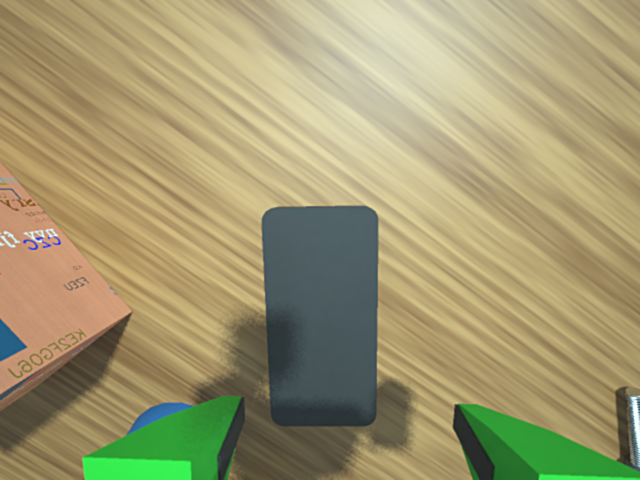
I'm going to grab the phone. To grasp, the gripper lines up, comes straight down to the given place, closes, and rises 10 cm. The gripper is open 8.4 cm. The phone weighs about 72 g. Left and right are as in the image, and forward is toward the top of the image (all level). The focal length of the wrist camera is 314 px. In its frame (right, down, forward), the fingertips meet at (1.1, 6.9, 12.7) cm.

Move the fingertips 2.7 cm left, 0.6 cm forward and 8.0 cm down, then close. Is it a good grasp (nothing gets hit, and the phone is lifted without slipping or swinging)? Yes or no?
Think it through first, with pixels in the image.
Open fingertips: (235, 314) and (363, 318)
Their height above the table: 0.1 cm
Way in: a finger hits the phone at (366, 314).
Answer: No
